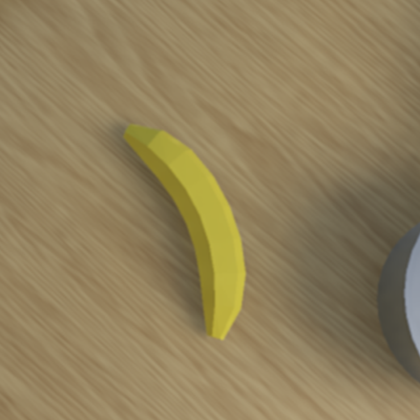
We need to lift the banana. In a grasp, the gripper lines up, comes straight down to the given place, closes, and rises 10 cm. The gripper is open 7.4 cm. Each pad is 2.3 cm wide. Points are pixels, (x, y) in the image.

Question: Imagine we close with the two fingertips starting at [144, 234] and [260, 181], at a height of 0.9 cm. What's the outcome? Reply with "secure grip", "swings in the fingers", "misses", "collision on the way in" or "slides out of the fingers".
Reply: secure grip
